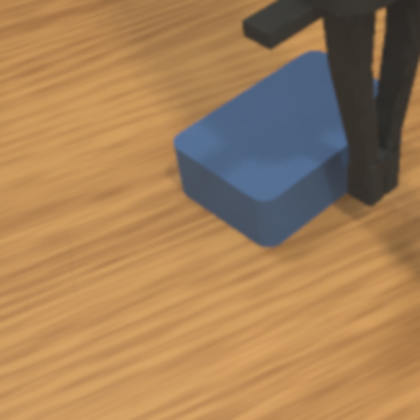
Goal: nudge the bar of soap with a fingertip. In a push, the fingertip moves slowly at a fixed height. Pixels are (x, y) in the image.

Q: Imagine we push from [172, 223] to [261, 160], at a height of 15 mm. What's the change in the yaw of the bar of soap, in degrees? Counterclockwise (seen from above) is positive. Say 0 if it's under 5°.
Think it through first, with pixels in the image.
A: In the image, it goes mostly right.
The center of mass is at [292, 143].
The push's line passes through the center of mass.
Pushing right, through the center of mass, slides it with almost no turn.
Answer: 0
